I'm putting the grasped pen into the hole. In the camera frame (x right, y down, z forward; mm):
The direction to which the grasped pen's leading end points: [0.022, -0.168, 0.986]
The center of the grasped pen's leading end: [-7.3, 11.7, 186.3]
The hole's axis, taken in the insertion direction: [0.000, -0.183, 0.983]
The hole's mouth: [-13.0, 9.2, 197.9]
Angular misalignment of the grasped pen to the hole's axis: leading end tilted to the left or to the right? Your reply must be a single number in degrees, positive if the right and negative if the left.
1
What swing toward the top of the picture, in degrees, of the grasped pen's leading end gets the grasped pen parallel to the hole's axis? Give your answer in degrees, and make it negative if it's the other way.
1
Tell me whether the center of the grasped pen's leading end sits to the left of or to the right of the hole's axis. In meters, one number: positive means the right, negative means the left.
0.006
